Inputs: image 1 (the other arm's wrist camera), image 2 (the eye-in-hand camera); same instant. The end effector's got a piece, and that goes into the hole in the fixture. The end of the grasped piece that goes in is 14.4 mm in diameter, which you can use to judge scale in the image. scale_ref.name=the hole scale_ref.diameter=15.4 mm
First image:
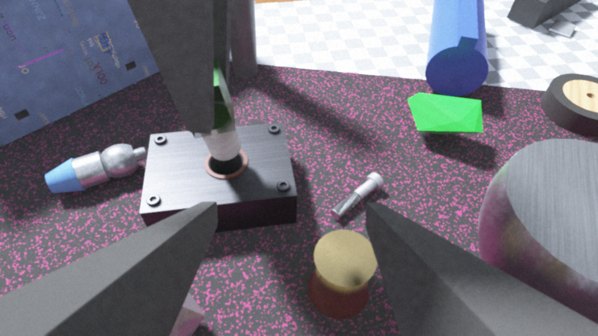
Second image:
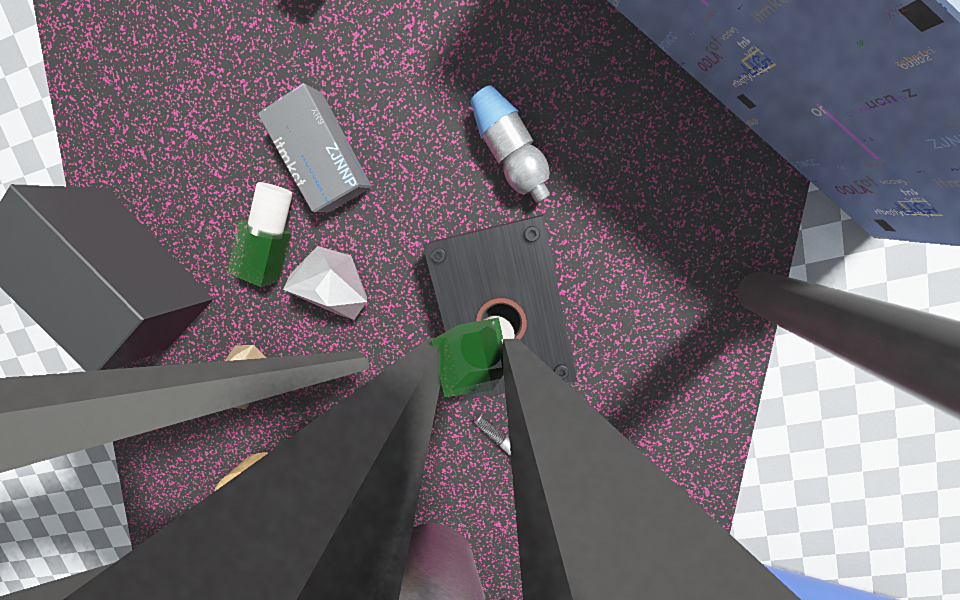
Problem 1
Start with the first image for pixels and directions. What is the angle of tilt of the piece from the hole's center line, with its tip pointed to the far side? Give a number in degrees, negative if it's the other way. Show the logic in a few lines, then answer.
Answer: If it were straight, the piece would be seen about 45° from end-on
It's seen about 40° from end-on
Its rear end leans 45 - 40 = 5° to the near side, so its tip points to the far side
Answer: 5
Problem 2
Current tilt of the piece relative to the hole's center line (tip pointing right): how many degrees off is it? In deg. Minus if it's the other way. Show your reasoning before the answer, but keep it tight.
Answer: Tip at [226, 148]
10 mm back along its center line: [220, 134]
If it were straight, that would be at [223, 132]
The difference has a component of 3.4 px left
At about 2.37 px/mm, that's 3.4 / 2.37 = 1.4 mm
Its rear end leans asin(1.4 / 10) = 8° that way, so its tip points right
Answer: 8
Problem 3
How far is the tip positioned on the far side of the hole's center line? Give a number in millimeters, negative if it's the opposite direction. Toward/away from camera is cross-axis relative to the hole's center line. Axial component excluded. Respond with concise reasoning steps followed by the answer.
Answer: The first image: tip at [226, 148], hole at [226, 161]
The second image: tip at [495, 334], hole at [501, 322]
Let g be the gap along the axis, d the offset away from the first image's camera, and s the offset to the right in the first image
s ≈ 1.1 mm
In the first image it looks 6.0 mm out along the axis: 0.68 g + 0.74 d = 6.0
In the second image it looks 4.8 mm out along the axis: 0.29 g - 0.54 d + 0.79 s = 4.8
Solving: g = 10.6 mm, d = -1.6 mm
Answer: -1.6
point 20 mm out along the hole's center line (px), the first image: [220, 131]
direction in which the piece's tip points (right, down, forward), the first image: [0.10, 0.56, 0.82]
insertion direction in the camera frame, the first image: [-0.02, 0.66, 0.76]
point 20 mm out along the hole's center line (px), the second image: [496, 338]
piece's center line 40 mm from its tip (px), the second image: [464, 362]
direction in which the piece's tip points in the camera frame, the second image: [0.25, -0.11, 0.96]
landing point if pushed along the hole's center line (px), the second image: [498, 326]
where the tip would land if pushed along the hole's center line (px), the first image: [228, 163]
